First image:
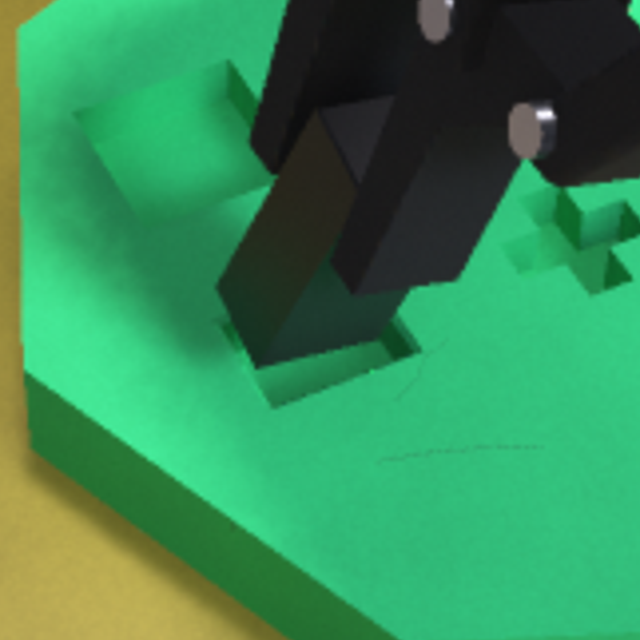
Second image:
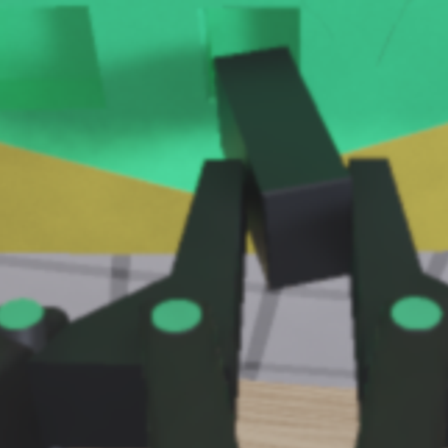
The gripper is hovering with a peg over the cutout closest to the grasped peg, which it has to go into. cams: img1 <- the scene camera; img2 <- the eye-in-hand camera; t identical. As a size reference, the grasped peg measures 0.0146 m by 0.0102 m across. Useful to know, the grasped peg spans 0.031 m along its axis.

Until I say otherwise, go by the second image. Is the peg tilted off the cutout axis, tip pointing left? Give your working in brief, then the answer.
Tip at (252, 96)
30 mm back along its center line: (306, 230)
If it were straight, that would be at (247, 276)
The difference has a component of 56.4 px right
At about 8.6 px/mm, that's 56.4 / 8.6 = 6.6 mm
Its tail end leans asin(6.6 / 30) = 13° that way, so its tip points left
So: yes
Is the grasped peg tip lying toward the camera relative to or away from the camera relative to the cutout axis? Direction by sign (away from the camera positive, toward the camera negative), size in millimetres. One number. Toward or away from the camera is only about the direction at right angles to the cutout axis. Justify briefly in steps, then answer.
The second image: tip at (252, 96), cutout at (251, 57)
The first image: tip at (295, 315), cutout at (316, 335)
Let g be the gap along the axis, d the offset away from the second image's camera, and s the offset to the right in the second image
s ≈ 0.3 mm
In the second image it looks 5.3 mm out along the axis: 0.68 g + 0.73 d = 5.3
In the first image it looks 2.0 mm out along the axis: 0.64 g - 0.33 d - 0.69 s = 2.0
Solving: g = 4.9 mm, d = 2.7 mm
So: 2.7
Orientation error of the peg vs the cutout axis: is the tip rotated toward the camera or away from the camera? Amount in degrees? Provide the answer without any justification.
away, 14°
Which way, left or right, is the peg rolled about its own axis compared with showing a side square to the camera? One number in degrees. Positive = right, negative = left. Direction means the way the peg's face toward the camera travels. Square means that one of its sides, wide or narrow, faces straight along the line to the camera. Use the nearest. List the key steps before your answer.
Across its tip, its midline runs from (216, 102) to (288, 90)
Square to the camera, that would run from (218, 110) to (287, 82)
So it's rolled about 15° right
So: 15
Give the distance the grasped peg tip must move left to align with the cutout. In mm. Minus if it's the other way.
0.3
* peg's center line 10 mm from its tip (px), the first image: (327, 262)
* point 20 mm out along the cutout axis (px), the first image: (322, 205)
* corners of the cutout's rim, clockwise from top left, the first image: (219, 321), (360, 269), (415, 349), (271, 403)
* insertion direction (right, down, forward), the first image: [0.00, 0.63, 0.78]
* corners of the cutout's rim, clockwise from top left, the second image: (203, 11), (295, 10), (296, 99), (211, 100)
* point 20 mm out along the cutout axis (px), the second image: (248, 166)
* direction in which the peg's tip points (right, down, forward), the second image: [-0.23, -0.52, 0.83]
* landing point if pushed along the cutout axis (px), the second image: (253, 71)
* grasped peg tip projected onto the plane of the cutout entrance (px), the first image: (294, 345)
